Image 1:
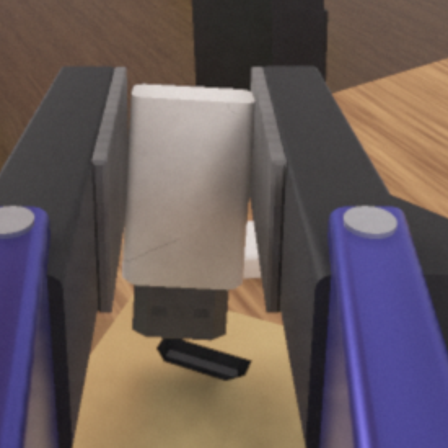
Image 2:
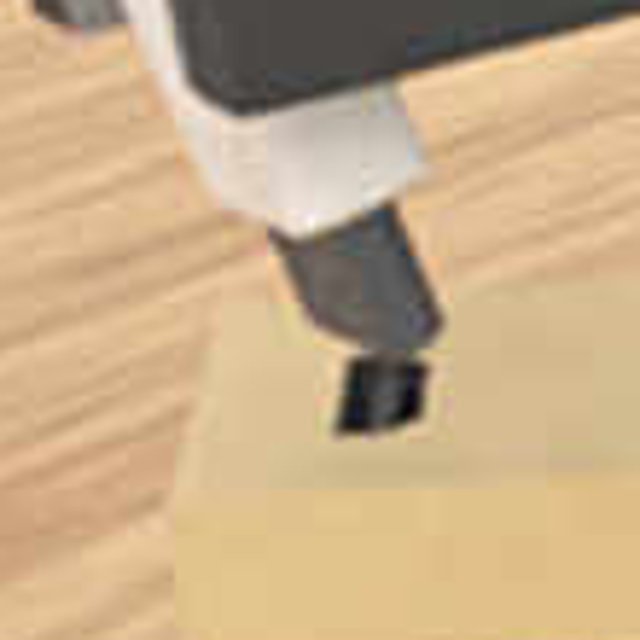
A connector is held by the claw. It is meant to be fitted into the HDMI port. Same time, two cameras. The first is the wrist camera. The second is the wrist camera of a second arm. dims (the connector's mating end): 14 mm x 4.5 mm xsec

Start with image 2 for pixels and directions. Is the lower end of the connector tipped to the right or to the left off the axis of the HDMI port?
right
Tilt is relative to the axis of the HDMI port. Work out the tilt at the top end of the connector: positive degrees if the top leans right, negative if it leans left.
-17°
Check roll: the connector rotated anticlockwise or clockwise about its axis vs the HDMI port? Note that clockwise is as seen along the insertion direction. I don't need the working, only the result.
anticlockwise
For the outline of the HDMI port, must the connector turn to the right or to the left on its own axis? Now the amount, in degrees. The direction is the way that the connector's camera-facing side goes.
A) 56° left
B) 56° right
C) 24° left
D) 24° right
C
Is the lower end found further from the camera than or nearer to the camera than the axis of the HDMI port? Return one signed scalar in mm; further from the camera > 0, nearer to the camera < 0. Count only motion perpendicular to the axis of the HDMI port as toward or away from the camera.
-3.1
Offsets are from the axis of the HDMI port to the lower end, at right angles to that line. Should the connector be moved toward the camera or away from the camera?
away from the camera
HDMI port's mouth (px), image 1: (201,359)
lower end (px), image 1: (178,332)
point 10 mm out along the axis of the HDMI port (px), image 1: (198,307)
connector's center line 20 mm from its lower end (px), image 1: (186,203)
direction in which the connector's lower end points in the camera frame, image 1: [-0.06, 0.98, 0.16]
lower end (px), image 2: (384,329)
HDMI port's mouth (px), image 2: (383,392)
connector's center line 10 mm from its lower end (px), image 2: (315,172)
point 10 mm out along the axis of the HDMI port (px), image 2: (367,228)
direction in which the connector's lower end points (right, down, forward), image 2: [0.31, 0.86, 0.41]
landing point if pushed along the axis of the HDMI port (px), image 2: (392,409)
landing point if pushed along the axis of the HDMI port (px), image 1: (180,356)
